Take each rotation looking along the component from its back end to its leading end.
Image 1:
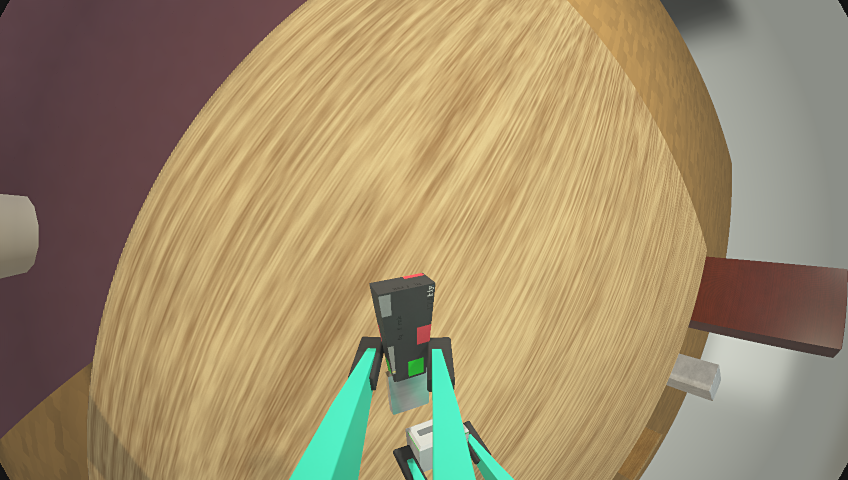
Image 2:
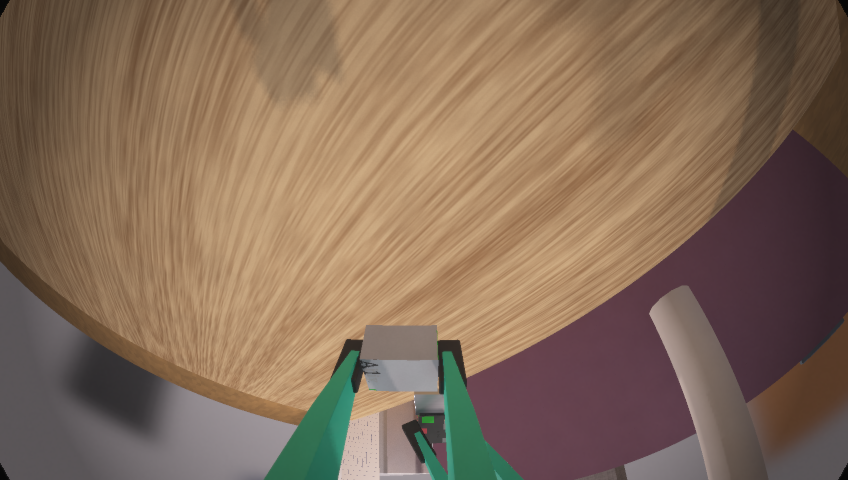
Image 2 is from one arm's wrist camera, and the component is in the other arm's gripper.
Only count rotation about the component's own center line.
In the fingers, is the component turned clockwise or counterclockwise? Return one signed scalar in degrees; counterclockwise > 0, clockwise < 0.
26.6
